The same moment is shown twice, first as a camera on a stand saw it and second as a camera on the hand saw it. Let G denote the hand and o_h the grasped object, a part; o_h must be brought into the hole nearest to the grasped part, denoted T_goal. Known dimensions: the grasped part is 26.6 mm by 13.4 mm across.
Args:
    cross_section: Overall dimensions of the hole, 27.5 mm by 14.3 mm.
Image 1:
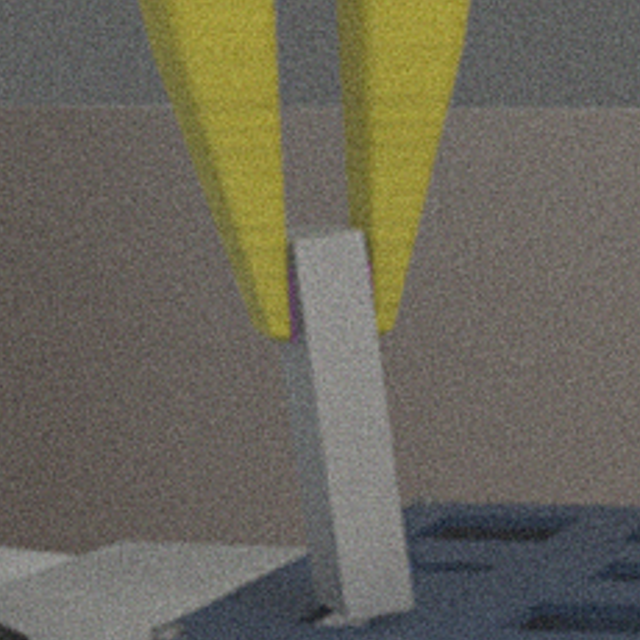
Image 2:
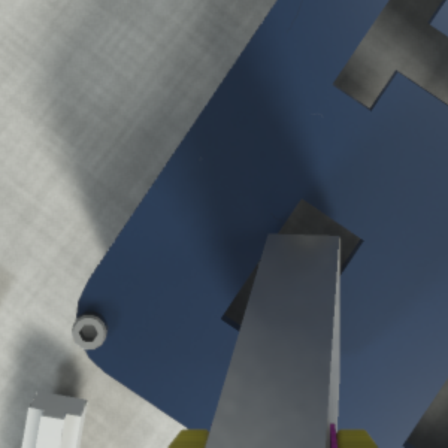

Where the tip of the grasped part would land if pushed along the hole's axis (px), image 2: (303, 301)
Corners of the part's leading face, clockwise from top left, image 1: (315, 599), (379, 588), (414, 610), (348, 621)

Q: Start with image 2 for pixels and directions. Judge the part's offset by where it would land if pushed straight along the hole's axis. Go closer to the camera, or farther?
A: Closer.

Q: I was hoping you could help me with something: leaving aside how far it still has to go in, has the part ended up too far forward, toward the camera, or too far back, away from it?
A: back
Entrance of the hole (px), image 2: (292, 279)
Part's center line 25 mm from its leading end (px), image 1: (346, 480)
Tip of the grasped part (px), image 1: (364, 604)
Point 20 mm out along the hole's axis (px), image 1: (343, 511)
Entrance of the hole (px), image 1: (348, 611)

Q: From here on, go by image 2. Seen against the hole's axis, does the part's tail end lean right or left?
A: Left

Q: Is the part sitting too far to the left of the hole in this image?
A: No

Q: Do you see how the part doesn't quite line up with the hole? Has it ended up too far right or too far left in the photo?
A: It's ended up too far right.
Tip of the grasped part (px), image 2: (303, 305)
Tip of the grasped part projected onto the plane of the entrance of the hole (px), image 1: (364, 613)
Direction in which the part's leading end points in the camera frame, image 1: [0.10, 0.95, 0.30]
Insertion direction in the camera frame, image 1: [0.02, 0.96, 0.28]

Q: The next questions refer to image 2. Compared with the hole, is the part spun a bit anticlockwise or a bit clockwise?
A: anticlockwise

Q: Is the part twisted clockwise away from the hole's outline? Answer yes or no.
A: No
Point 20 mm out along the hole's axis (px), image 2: (293, 328)
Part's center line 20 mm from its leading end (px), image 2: (296, 356)
